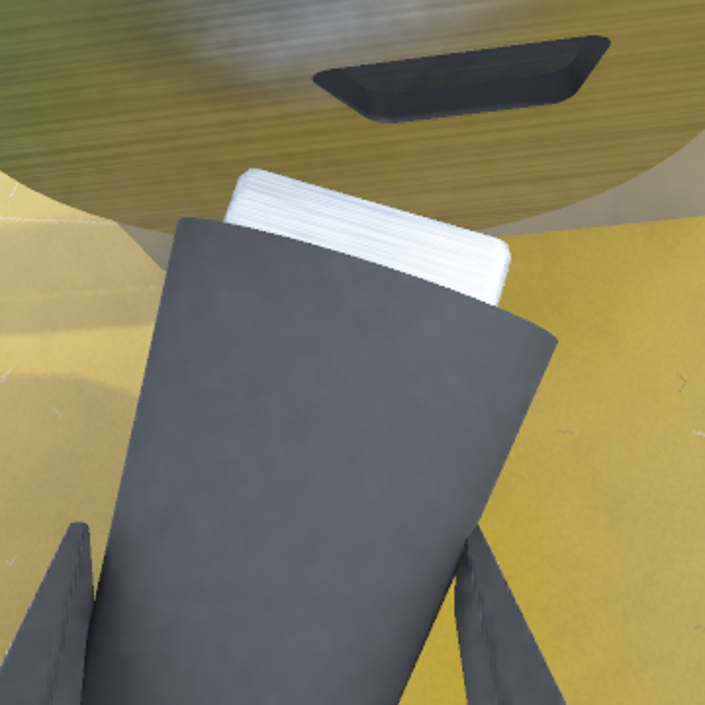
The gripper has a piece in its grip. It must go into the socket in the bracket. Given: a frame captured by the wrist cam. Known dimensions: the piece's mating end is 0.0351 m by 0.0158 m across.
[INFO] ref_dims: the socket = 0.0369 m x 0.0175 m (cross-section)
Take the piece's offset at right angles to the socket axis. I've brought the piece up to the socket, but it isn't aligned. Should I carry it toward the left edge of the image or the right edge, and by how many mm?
The right edge, 12.1 mm
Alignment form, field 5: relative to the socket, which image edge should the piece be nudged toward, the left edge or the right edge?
Right edge
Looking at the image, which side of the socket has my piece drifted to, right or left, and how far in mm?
Left, 12.1 mm
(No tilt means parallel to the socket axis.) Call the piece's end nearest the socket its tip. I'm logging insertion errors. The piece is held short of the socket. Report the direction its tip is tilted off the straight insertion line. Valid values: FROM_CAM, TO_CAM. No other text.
TO_CAM
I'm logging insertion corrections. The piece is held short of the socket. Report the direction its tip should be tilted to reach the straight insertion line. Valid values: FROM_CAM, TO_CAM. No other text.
FROM_CAM
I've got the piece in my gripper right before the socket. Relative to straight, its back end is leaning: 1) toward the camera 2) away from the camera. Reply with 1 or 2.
2
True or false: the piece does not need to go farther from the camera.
True
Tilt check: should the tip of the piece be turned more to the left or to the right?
left
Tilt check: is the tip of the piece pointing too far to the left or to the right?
right
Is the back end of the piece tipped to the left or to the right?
left
